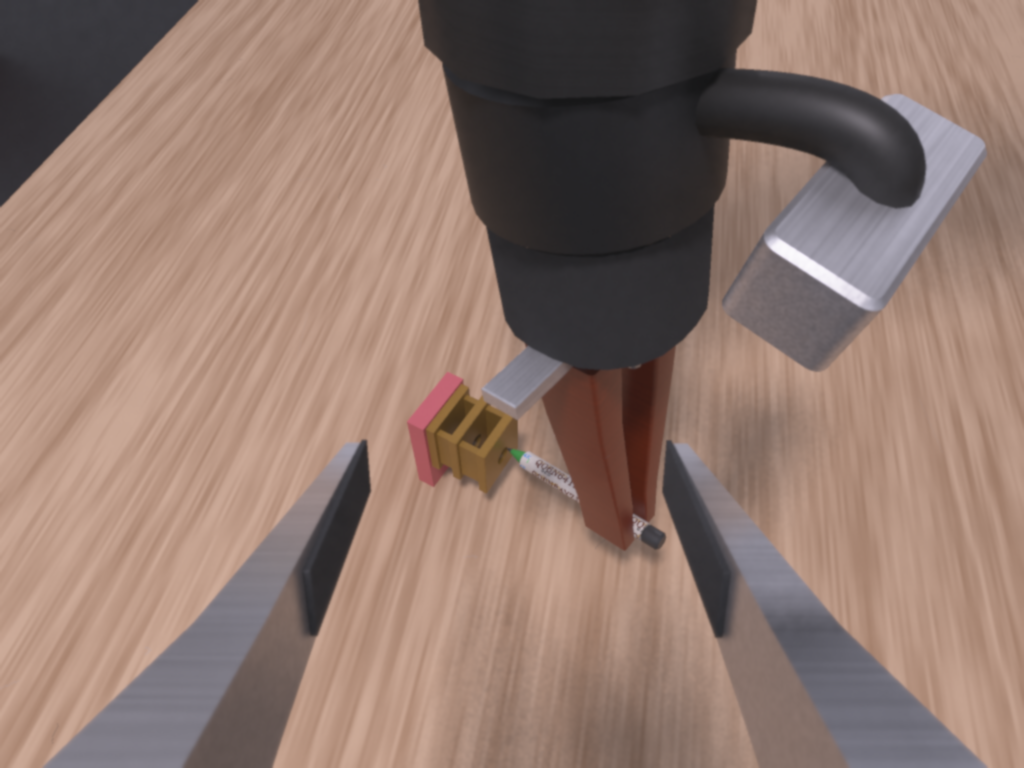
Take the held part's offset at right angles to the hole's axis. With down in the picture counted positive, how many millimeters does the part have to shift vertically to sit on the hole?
4 mm
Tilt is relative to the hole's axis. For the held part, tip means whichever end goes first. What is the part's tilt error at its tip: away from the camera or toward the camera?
The tip is off by 14° away from the camera.
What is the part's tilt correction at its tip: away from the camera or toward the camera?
The tip needs 14° toward the camera.
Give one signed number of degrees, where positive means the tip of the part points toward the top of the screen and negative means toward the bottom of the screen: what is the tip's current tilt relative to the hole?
5
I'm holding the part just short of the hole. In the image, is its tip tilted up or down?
Up
